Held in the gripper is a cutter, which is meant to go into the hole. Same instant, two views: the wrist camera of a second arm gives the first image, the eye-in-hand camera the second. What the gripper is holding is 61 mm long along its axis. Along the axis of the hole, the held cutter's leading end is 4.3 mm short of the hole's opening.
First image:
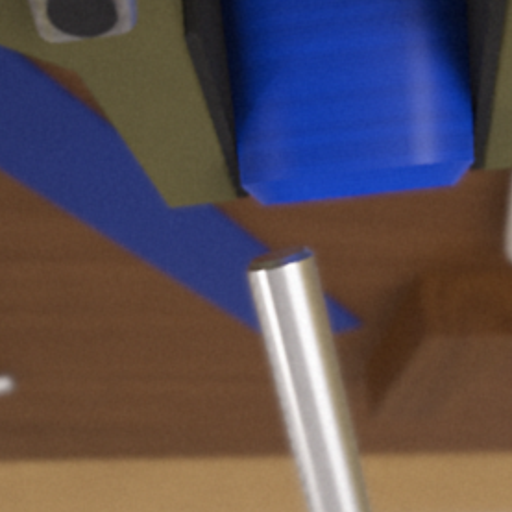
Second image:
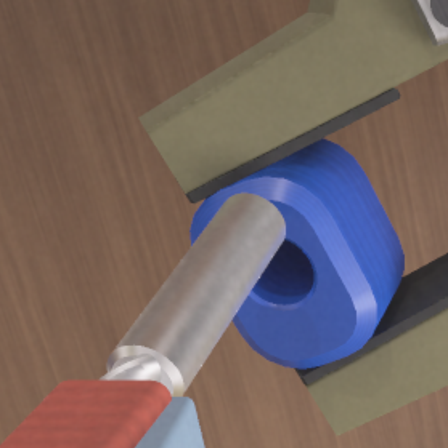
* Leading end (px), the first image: (278, 254)
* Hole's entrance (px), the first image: (346, 196)
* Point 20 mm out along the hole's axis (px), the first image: (364, 414)
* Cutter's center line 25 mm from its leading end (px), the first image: (338, 503)
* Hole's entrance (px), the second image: (276, 273)
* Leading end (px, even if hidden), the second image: (255, 219)
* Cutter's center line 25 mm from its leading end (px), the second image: (154, 363)
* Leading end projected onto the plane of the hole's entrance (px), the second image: (268, 205)
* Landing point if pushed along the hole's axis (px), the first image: (272, 203)
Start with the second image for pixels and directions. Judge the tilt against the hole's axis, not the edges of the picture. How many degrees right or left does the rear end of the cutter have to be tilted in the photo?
5° right.
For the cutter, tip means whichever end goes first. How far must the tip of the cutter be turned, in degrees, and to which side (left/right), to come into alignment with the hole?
5 degrees, left
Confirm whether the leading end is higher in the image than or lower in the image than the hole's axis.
Higher
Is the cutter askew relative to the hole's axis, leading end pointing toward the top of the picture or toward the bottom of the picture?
Up
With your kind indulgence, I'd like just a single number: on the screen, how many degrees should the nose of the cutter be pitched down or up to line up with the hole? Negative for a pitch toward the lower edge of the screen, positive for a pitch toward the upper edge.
-9°
